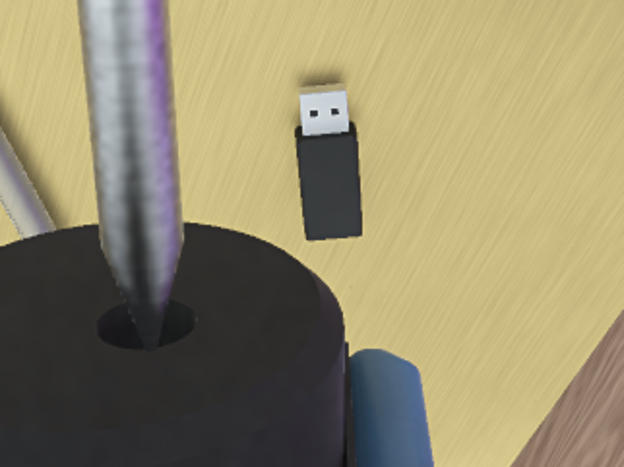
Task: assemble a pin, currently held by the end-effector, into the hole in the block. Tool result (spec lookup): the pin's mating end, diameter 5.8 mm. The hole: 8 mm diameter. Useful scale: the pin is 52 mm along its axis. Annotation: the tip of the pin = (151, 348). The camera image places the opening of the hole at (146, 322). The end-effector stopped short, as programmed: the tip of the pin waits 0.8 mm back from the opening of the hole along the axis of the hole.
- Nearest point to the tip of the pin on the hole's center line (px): (145, 313)
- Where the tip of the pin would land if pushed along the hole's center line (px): (152, 358)
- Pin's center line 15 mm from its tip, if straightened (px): (135, 157)
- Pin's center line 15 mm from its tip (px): (135, 157)
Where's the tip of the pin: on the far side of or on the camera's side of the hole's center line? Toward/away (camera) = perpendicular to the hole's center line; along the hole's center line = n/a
Camera's side
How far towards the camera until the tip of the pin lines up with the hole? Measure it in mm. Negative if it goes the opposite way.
-5.3
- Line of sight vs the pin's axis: 58.8°
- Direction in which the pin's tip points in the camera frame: [0.02, 0.93, 0.36]
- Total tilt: 0.0°
